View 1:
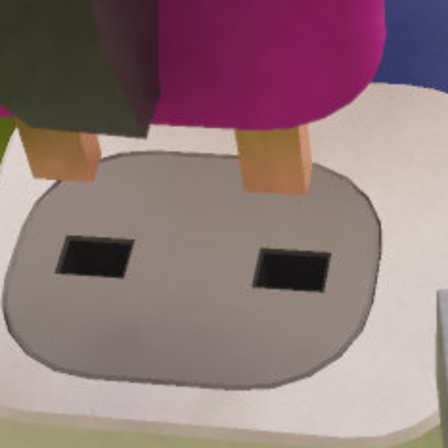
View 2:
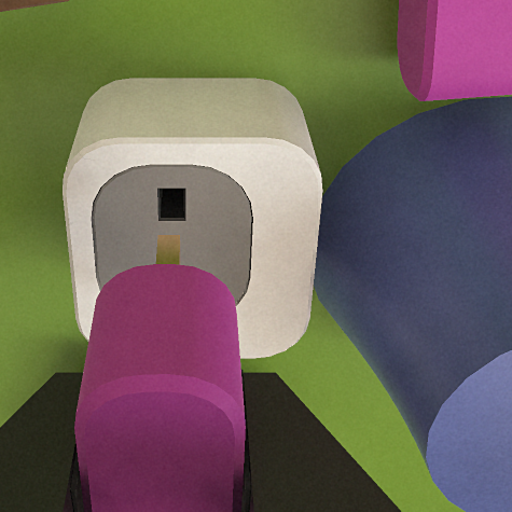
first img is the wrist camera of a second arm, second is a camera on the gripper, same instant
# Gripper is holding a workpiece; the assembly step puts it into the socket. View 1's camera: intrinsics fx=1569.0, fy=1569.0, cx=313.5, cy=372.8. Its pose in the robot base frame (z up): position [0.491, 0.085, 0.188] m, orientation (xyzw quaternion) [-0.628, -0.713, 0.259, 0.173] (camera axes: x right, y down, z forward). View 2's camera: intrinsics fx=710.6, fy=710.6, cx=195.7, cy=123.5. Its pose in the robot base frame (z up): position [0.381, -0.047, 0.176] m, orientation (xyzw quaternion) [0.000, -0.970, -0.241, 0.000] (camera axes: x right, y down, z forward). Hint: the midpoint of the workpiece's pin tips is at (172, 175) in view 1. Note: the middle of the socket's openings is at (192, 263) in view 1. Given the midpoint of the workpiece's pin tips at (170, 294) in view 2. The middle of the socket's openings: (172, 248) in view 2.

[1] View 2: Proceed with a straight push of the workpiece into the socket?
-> Yes. It's lined up and straight, so guide it straight in.
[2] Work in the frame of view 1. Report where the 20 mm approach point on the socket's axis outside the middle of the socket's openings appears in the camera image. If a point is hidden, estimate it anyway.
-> (163, 132)
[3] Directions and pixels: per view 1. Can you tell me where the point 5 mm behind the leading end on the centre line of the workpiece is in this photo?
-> (165, 141)
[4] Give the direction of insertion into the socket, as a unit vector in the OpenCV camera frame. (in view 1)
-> [0.08, 0.59, 0.81]
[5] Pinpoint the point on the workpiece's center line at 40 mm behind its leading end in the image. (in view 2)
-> (162, 488)
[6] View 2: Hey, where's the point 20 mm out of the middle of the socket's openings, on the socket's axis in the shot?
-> (169, 317)
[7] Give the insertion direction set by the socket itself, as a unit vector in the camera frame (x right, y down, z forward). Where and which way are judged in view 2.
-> [0.00, -0.47, 0.88]
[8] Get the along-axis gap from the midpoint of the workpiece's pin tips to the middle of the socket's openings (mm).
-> 13.8 mm
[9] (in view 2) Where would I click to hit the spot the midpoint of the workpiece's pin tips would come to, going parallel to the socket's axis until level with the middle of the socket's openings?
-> (172, 248)
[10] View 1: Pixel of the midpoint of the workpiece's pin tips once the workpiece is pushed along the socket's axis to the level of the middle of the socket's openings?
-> (192, 263)
